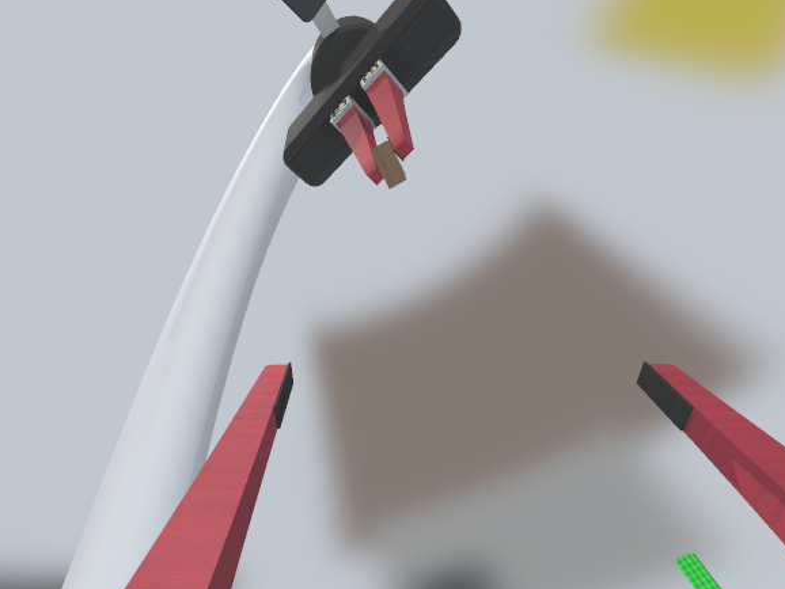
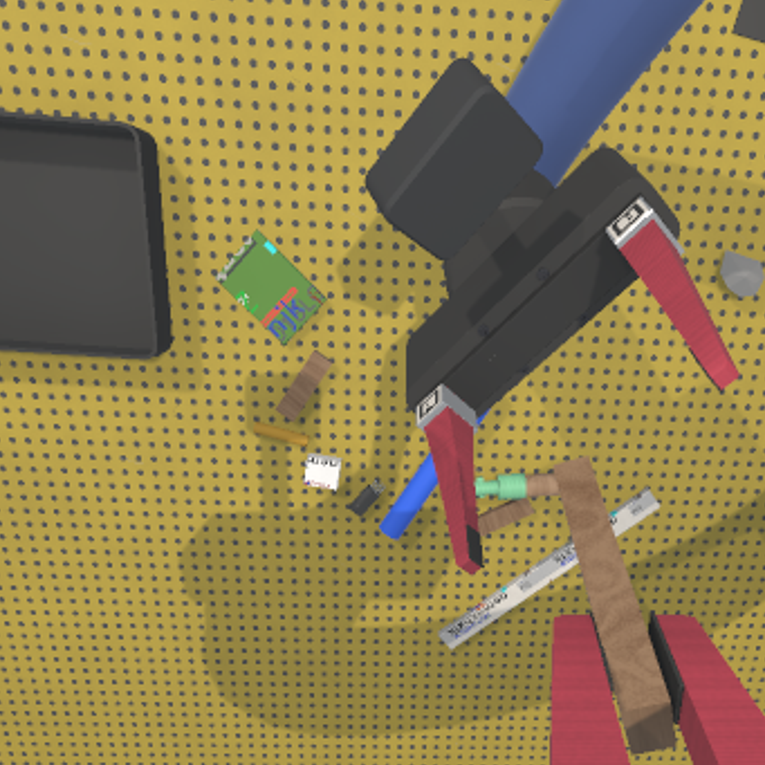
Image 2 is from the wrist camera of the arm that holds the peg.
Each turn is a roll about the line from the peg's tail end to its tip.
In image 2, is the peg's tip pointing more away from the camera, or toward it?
Away
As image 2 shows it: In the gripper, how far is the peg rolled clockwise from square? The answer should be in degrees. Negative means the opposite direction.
-15
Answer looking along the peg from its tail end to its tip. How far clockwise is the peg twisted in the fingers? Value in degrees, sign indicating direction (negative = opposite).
-15
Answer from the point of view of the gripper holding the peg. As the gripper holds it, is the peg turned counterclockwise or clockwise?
Counterclockwise
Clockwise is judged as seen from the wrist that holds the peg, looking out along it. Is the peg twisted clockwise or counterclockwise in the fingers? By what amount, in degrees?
15° counterclockwise
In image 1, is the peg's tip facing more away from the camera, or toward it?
Toward
